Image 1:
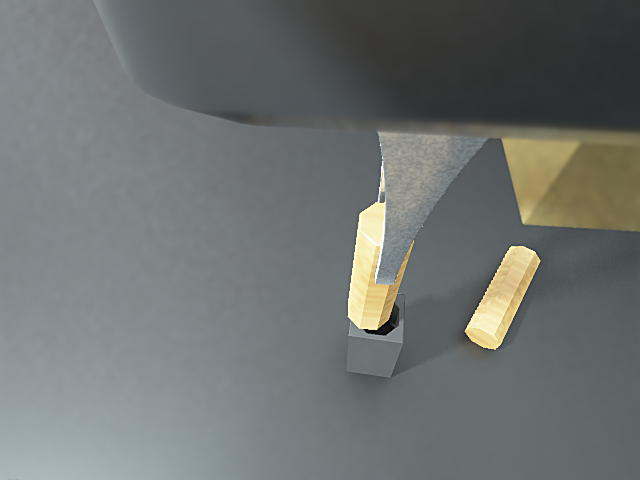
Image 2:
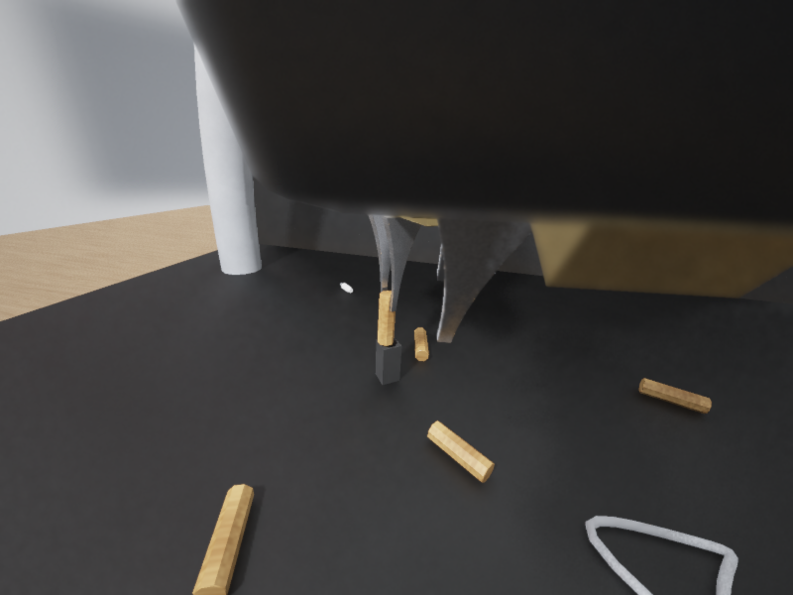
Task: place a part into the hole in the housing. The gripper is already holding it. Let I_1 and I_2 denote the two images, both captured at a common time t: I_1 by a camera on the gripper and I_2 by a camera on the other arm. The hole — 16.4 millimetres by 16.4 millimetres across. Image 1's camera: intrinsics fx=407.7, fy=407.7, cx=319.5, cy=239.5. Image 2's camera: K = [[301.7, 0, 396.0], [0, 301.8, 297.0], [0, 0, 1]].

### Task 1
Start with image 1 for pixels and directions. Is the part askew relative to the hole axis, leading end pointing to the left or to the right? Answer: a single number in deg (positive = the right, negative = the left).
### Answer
-2
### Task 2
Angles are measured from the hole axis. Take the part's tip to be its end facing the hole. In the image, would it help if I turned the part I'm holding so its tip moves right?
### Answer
Yes
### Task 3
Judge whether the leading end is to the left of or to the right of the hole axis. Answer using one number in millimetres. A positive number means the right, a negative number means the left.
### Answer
-4
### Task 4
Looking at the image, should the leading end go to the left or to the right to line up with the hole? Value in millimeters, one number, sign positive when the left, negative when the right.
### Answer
-4
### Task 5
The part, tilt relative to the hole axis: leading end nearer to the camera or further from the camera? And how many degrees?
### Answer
nearer, 2°
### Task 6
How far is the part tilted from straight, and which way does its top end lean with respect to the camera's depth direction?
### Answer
2 degrees, top end away from the camera
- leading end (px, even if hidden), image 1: (368, 310)
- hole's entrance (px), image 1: (377, 314)
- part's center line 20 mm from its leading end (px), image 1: (374, 284)
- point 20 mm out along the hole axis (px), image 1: (382, 289)
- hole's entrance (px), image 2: (388, 342)
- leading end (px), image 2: (385, 342)
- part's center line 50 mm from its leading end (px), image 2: (388, 296)
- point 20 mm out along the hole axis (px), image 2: (389, 325)
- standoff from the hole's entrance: 1 mm
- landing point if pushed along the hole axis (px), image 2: (385, 343)
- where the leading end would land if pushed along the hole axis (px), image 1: (367, 312)
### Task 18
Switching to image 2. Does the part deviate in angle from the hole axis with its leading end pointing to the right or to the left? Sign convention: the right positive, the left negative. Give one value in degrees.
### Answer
-1
